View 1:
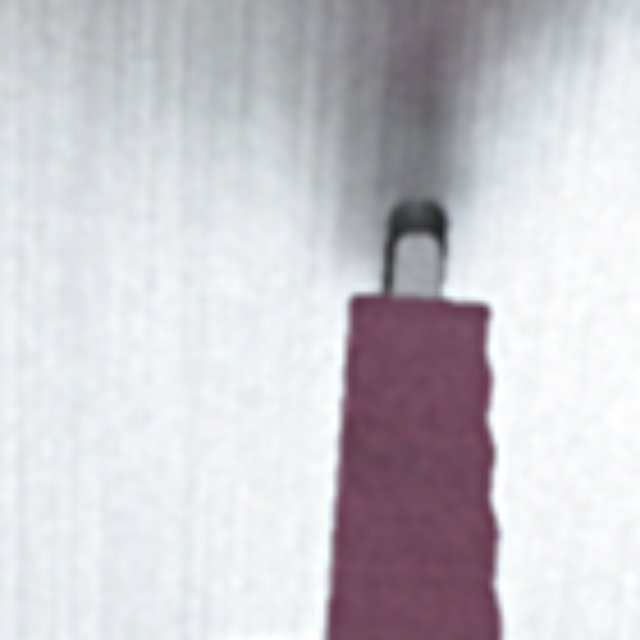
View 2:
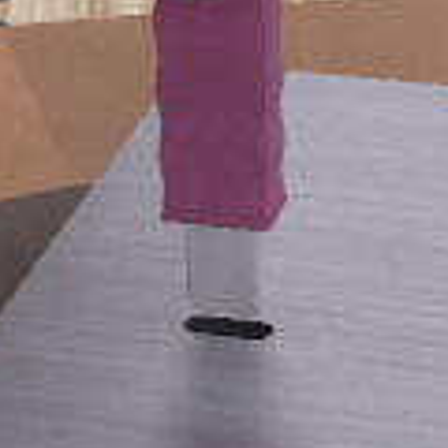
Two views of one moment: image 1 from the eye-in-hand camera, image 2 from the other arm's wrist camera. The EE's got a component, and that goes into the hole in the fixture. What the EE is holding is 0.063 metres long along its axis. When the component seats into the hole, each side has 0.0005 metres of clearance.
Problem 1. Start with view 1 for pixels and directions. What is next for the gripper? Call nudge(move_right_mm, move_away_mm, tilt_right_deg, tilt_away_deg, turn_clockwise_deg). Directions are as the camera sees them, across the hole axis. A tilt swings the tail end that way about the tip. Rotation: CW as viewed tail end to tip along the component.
nudge(0.0, 0.0, 0, 0, 0)
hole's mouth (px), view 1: (414, 270)
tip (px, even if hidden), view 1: (414, 286)
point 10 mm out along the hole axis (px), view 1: (412, 365)
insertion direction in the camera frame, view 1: [0.03, -0.48, 0.88]
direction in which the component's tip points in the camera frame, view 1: [0.03, -0.48, 0.88]
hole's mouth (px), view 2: (228, 327)
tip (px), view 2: (227, 310)
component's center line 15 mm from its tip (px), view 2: (223, 164)
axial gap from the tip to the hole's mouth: 1.8 mm
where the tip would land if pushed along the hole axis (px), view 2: (228, 327)
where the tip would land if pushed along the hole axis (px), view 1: (415, 270)
